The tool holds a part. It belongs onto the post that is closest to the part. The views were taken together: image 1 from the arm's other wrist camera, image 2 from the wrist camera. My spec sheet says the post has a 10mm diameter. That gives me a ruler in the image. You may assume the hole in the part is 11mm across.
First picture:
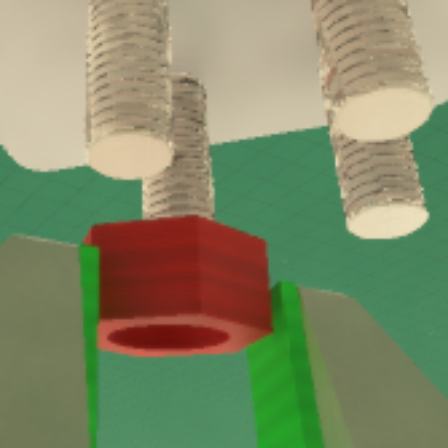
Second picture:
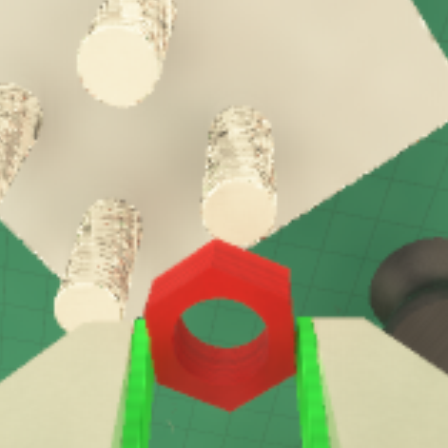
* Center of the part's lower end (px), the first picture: (166, 246)
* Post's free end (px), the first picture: (129, 157)
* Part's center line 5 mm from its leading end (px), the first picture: (167, 299)
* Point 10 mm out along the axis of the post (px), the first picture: (130, 241)
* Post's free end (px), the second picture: (238, 214)
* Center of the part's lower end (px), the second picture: (225, 308)
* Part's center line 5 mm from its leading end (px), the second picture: (222, 327)
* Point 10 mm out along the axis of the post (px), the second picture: (238, 253)
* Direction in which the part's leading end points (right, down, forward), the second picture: [0.07, -0.45, 0.89]
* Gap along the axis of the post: 13.0 mm
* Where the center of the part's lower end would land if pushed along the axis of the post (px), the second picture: (227, 253)
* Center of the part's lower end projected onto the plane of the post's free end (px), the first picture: (162, 132)

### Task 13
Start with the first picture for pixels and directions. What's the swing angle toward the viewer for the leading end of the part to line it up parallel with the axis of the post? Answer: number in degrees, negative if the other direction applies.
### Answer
-8

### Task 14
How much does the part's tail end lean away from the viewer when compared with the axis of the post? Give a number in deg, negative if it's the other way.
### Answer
8

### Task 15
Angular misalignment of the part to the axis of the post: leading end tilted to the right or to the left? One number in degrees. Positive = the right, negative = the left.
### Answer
1

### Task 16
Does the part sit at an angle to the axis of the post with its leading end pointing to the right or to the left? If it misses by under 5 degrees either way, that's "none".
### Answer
none

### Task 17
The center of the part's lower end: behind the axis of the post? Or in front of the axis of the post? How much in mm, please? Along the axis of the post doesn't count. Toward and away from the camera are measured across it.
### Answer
In front, 4.8 mm

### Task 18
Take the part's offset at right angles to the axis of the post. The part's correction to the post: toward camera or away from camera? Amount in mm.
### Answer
Away from camera, 4.8 mm.

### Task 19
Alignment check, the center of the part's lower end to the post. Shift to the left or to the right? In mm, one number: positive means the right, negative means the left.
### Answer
-3.5

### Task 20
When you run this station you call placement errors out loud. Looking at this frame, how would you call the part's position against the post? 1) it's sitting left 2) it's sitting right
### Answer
2
